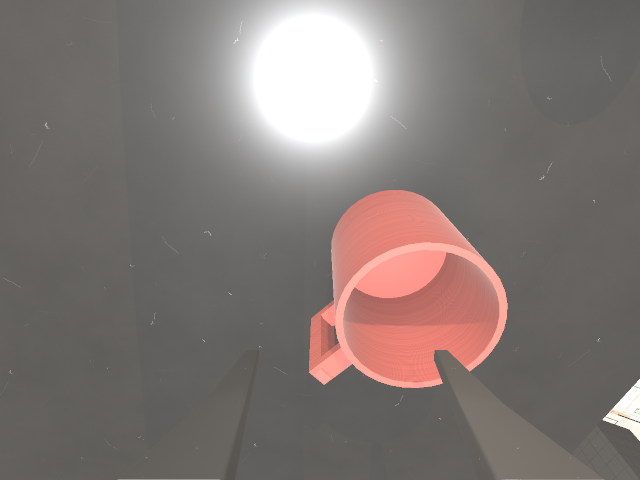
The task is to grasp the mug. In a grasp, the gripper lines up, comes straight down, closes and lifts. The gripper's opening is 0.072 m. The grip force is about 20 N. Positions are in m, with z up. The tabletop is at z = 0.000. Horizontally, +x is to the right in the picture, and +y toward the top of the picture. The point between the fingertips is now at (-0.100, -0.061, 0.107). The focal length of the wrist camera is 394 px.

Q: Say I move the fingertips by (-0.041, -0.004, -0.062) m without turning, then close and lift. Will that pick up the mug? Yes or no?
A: No

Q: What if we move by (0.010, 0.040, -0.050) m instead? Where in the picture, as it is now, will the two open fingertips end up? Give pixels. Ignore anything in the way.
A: (288, 222) and (436, 221)

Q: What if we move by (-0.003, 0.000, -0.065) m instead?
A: (271, 279) and (398, 279)

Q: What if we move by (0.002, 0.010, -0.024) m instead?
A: (269, 301) and (426, 301)

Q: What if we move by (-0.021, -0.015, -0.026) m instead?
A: (226, 344) and (373, 344)

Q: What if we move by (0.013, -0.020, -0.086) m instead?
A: (302, 292) and (416, 292)

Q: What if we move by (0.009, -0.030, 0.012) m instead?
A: (281, 431) and (456, 431)

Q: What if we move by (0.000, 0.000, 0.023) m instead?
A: (249, 397) and (451, 397)

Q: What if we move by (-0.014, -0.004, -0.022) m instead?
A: (237, 331) and (391, 331)
